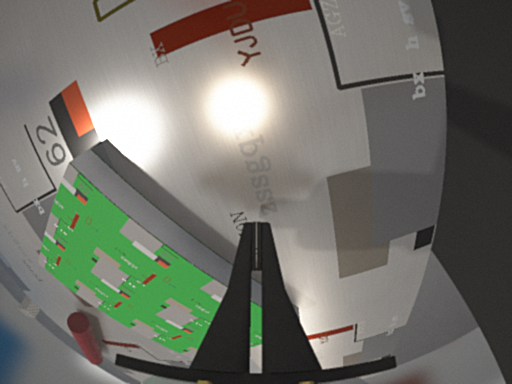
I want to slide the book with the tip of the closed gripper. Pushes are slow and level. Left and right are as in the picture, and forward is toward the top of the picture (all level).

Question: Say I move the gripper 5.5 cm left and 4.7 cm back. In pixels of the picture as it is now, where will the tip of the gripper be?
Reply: (180, 276)

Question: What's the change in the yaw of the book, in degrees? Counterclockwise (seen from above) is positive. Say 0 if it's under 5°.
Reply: 0
